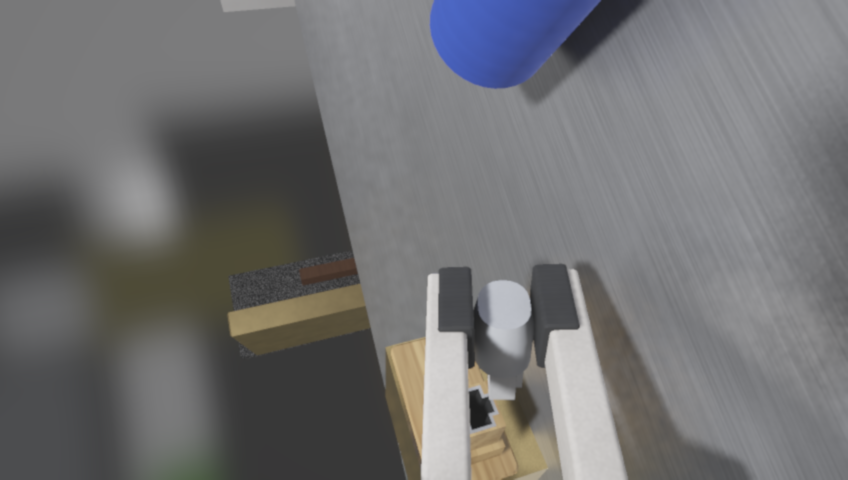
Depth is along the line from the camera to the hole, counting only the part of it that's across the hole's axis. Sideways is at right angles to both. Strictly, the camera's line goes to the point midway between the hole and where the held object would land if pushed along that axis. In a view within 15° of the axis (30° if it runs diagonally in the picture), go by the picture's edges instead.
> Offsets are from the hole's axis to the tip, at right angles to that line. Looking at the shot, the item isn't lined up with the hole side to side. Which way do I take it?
Left

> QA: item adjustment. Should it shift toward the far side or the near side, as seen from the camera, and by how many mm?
Far side, 0.6 mm

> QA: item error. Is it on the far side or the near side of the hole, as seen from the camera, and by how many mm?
Near side, 0.6 mm

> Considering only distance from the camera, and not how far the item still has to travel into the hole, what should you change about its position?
Move it farther from the camera

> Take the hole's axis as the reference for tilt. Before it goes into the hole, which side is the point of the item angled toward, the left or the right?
It's angled toward the right.

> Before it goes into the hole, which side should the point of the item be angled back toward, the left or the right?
It should be angled back toward the left.

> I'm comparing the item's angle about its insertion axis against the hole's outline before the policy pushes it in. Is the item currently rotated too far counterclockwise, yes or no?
No.

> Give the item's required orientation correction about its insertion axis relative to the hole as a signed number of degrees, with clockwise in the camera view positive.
-19°

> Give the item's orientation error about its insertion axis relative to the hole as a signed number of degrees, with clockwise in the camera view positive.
19°
